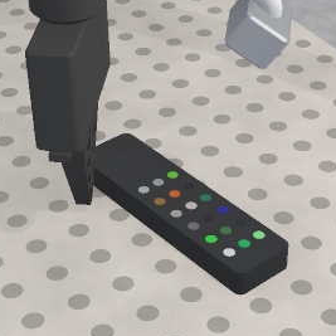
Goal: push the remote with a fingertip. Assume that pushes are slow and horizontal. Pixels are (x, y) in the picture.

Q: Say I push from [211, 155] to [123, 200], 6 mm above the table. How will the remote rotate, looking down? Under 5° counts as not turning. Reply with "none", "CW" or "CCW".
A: CCW

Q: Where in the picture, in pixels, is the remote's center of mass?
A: [178, 207]

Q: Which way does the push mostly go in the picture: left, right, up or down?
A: left
